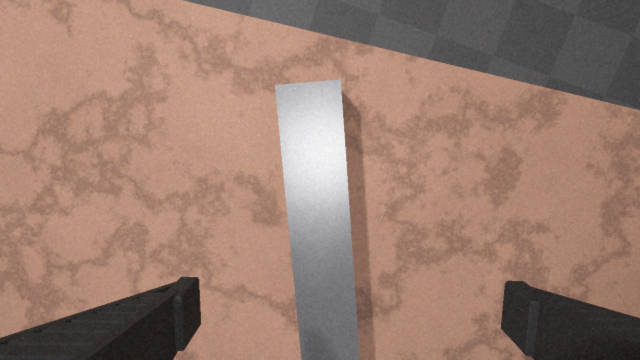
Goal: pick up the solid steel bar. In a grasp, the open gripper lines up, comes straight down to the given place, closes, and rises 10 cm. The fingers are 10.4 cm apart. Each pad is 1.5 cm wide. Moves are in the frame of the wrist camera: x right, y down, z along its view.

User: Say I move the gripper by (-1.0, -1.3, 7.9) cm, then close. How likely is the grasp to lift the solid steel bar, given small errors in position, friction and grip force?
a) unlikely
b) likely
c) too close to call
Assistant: b

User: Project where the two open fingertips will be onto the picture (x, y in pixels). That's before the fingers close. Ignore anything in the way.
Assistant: (233, 228) and (409, 230)

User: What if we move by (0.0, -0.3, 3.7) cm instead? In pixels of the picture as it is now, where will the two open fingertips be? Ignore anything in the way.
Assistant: (230, 264) and (456, 267)

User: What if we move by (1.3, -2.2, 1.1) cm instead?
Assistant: (245, 233) and (519, 236)

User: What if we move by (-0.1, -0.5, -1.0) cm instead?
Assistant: (184, 295) and (515, 300)
